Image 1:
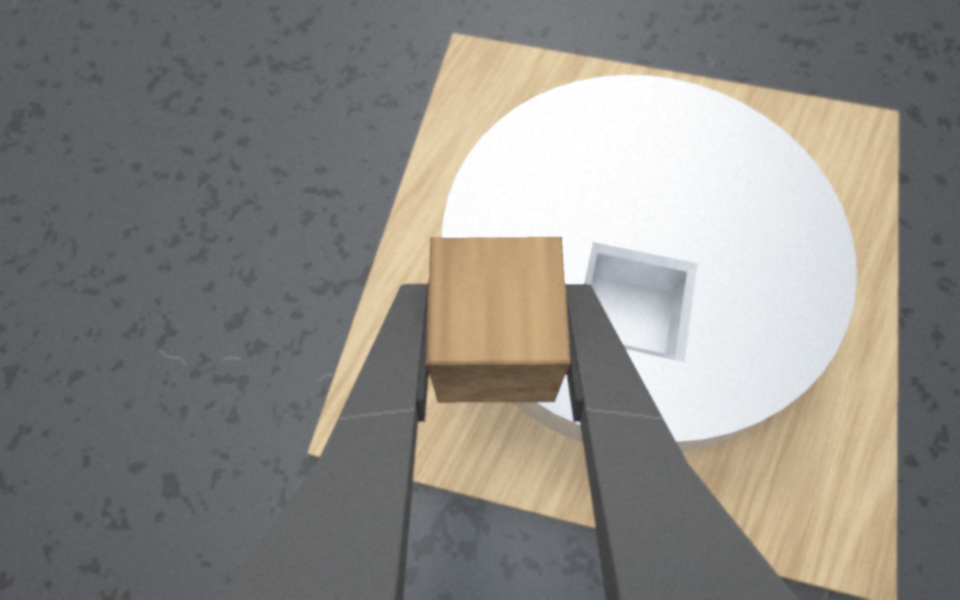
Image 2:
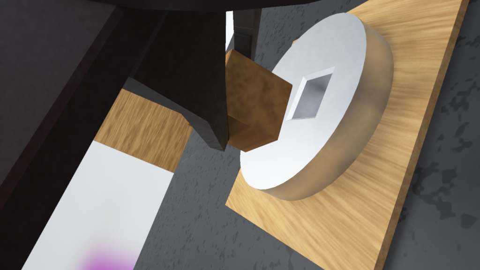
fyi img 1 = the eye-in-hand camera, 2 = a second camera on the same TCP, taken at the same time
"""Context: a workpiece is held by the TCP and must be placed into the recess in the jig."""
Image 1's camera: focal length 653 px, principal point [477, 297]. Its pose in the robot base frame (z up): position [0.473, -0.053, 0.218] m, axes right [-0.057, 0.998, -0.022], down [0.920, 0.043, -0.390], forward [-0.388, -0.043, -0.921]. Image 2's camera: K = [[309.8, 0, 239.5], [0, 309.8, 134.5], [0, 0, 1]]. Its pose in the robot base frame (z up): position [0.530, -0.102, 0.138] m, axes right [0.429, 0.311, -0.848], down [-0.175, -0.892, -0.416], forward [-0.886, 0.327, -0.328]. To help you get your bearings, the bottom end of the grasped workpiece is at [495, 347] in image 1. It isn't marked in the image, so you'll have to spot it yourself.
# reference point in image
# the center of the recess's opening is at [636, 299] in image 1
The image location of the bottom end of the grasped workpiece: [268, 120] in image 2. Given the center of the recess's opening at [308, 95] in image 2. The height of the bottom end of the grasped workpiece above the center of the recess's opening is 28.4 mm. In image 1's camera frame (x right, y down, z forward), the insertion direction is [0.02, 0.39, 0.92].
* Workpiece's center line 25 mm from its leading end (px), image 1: [497, 299]
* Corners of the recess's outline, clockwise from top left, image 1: [598, 249], [689, 268], [677, 353], [581, 331]
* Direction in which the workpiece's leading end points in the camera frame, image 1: [0.02, 0.39, 0.92]
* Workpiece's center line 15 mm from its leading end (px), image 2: [235, 102]
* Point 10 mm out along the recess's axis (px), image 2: [293, 86]
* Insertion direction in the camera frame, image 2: [0.85, 0.42, 0.33]
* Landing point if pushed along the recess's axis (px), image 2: [325, 150]
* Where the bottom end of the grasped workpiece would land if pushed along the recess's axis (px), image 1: [495, 384]
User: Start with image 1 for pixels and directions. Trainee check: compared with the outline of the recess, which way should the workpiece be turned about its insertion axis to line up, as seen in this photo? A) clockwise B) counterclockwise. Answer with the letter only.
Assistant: A
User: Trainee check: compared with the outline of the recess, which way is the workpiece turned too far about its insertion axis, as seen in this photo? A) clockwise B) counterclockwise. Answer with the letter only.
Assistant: B
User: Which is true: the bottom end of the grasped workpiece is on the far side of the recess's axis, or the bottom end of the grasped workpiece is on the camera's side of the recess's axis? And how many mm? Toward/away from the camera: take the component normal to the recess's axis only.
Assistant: Camera's side, 33 mm
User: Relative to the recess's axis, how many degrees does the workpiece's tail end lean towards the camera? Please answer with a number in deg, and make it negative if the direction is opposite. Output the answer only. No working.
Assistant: 0
